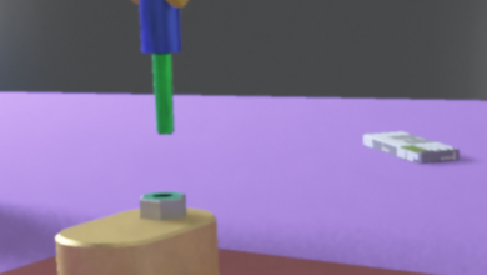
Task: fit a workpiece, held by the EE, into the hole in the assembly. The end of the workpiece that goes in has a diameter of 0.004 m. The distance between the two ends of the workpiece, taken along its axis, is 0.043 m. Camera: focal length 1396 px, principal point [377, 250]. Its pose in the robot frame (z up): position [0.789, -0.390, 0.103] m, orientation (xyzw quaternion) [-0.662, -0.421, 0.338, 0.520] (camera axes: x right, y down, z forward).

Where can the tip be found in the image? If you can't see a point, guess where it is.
[165, 134]

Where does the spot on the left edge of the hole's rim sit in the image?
[152, 196]

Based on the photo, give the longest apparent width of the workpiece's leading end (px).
13 px

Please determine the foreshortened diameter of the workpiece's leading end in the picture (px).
2 px

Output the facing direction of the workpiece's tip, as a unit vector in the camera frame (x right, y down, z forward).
[0.01, 0.97, 0.23]

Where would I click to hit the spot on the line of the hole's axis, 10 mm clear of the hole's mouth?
[160, 150]

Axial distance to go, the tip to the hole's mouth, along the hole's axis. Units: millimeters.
13.2 mm

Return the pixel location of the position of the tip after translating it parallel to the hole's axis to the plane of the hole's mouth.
[168, 193]

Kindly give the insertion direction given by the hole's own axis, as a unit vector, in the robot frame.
[0.00, 0.00, -1.00]

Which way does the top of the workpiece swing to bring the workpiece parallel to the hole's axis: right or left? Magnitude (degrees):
0°

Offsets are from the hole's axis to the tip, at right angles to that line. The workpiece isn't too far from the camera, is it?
Yes, it is.

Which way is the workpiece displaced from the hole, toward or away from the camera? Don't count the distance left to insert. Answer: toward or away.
away

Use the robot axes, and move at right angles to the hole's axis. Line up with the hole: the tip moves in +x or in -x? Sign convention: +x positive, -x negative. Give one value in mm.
1.8
